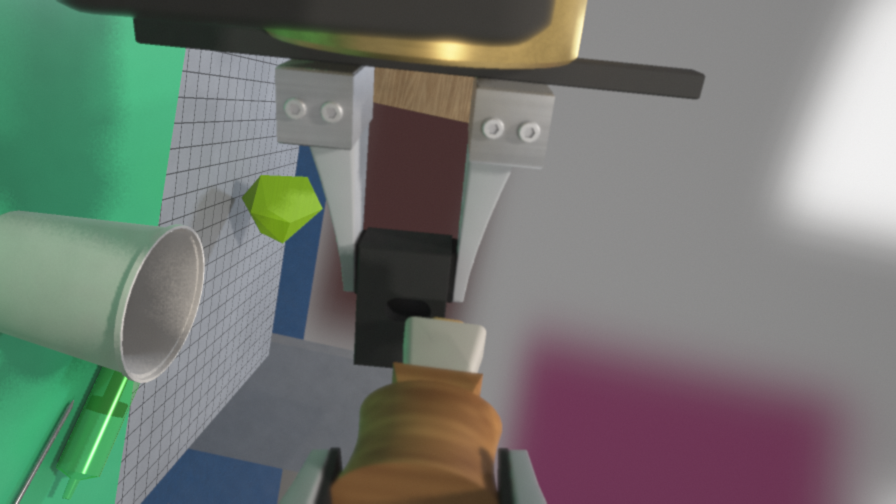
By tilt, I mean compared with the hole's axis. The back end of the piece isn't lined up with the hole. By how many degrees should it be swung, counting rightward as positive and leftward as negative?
+3.3°
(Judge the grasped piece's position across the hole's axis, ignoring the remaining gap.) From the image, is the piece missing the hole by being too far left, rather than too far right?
No
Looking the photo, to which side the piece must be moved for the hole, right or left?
Left
